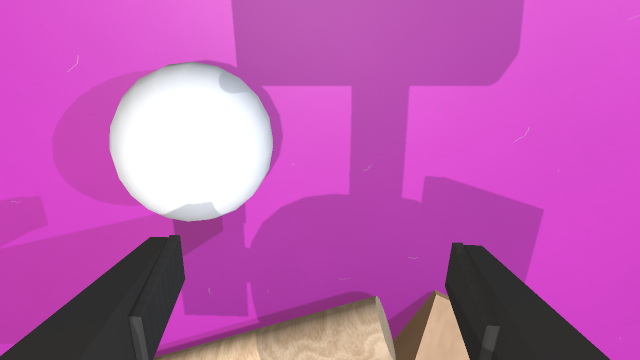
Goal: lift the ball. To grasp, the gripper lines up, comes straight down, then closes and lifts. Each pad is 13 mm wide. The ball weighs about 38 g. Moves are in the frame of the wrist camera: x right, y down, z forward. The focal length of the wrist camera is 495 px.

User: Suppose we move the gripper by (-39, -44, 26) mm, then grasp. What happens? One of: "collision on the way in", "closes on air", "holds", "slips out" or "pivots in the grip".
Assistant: slips out

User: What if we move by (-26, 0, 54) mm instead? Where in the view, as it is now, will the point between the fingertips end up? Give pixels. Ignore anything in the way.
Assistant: (241, 235)

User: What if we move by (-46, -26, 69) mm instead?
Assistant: (193, 160)

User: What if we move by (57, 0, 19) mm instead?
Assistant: (524, 249)

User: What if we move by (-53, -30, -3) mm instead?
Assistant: (83, 130)

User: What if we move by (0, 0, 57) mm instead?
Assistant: (317, 233)

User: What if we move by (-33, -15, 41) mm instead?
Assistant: (214, 192)

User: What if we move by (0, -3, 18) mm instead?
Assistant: (316, 238)
